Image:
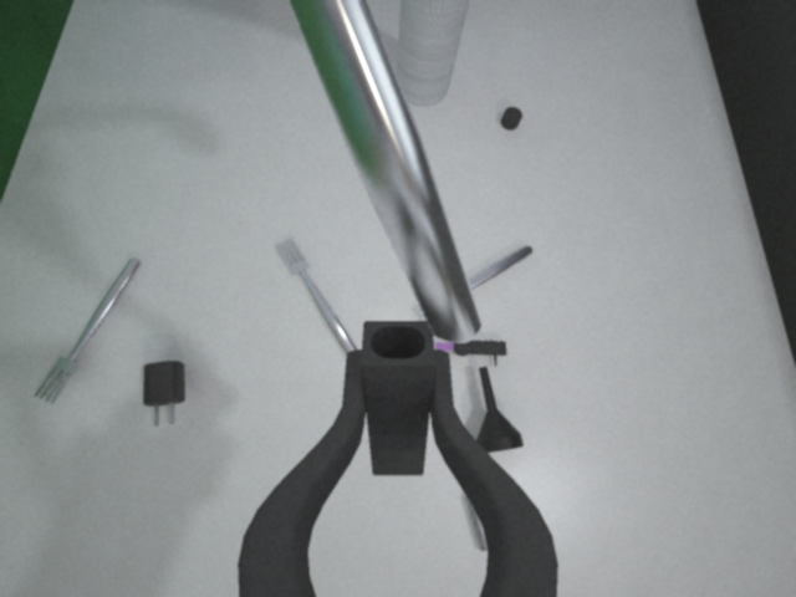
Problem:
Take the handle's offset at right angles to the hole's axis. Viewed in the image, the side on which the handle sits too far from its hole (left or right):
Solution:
Right
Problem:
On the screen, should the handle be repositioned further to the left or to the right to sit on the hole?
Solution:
It should be repositioned further to the left.
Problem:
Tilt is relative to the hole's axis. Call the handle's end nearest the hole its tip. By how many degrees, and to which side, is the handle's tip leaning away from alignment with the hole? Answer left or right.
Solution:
20 degrees, right
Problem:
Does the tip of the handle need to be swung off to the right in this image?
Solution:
No.
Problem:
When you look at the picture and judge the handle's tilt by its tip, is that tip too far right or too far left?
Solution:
The tip is too far right.
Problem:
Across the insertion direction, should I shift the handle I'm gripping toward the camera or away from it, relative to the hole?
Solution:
I should shift it toward the camera.
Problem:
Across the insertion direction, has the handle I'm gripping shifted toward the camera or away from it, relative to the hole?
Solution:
It has shifted away from the camera.
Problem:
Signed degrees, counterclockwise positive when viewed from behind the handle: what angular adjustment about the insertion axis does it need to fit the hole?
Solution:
+20
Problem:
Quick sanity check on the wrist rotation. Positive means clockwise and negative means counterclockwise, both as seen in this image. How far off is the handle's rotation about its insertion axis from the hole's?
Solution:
20°
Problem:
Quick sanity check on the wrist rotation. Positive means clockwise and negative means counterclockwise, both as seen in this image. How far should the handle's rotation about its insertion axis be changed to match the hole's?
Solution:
-20°
